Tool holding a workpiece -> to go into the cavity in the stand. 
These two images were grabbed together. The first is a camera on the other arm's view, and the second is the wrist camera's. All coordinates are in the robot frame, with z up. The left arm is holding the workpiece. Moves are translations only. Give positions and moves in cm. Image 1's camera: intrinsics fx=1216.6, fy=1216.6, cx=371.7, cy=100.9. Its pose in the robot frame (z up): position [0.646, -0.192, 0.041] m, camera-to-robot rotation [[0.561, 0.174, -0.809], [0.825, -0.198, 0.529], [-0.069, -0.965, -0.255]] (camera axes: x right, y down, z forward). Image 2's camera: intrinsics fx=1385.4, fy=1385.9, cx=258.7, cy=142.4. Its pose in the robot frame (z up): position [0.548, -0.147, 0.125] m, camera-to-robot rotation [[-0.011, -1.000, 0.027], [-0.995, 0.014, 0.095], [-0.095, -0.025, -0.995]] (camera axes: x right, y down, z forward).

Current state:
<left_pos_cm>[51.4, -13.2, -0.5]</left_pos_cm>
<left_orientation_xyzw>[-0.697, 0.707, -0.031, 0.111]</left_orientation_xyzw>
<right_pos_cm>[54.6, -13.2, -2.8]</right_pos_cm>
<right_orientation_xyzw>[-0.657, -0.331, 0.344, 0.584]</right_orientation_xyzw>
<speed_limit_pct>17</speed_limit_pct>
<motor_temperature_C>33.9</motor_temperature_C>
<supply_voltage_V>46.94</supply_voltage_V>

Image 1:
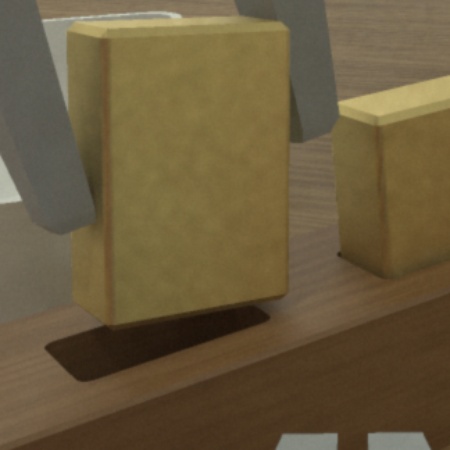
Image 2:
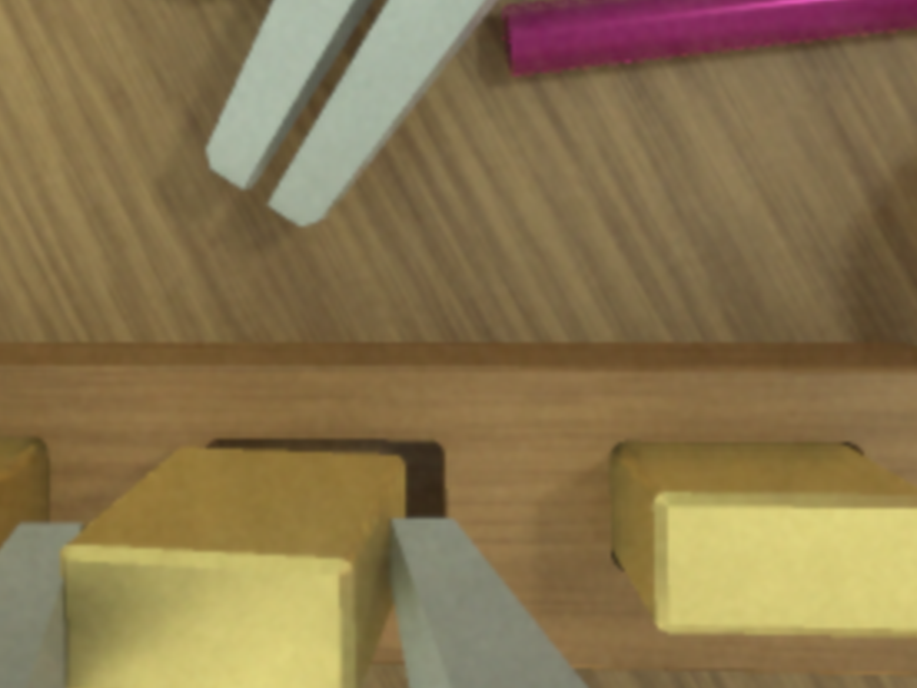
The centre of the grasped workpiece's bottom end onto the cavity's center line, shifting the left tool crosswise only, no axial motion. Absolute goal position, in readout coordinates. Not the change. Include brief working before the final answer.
Now at [51.4, -13.2, -0.5]
Move by [0.0, -0.3, 0.0]
x: 51.4 + 0.0 = 51.4
y: -13.2 - 0.3 = -13.5
z: -0.5 + 0.0 = -0.5
Answer: [51.4, -13.5, -0.5]
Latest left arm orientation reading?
[-0.697, 0.707, -0.031, 0.111]
